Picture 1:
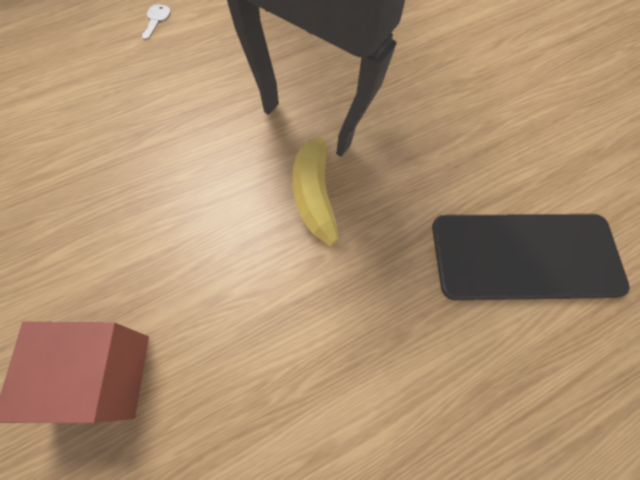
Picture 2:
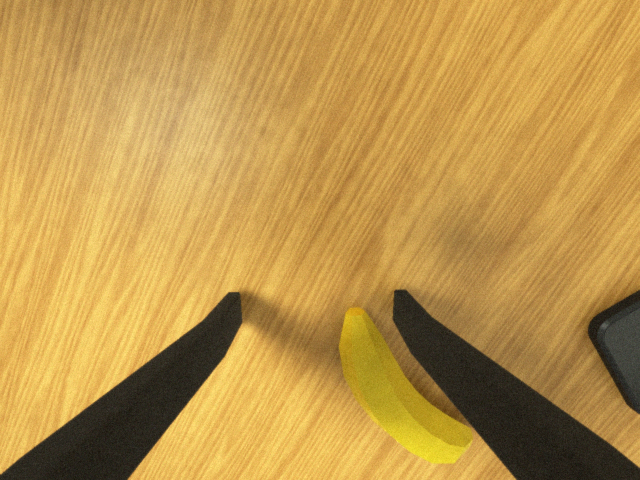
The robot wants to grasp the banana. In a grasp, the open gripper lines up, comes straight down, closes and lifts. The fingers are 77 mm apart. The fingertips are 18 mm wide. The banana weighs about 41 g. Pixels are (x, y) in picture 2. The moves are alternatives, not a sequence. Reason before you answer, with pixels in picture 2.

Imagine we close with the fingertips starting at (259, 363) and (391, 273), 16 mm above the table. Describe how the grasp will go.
Way in: clear.
Between the pads: nothing. They close 10 mm to the side of it.
Answer: The fingers miss it, and close on air.

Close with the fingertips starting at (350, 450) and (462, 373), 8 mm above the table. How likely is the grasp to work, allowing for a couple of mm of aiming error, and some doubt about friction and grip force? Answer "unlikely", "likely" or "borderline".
Way in: clear.
The fingers overlap it by 17 mm from their tips.
Width at the pads: 29 mm
Once gripped, the pads press on it head-on.
Weight: about 41 g
Center of mass: (399, 400), 13 mm horizontally from the middle of where it's gripped
The pads can hold that.
Answer: likely

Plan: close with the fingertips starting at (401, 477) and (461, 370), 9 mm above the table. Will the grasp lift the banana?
Way in: clear.
The fingers overlap it by 16 mm from their tips.
Width at the pads: 29 mm
Once gripped, the pads press on it about 10° from head-on.
Weight: about 41 g
Center of mass: (399, 400), 27 mm horizontally from the middle of where it's gripped
The pads can hold that.
Answer: Yes
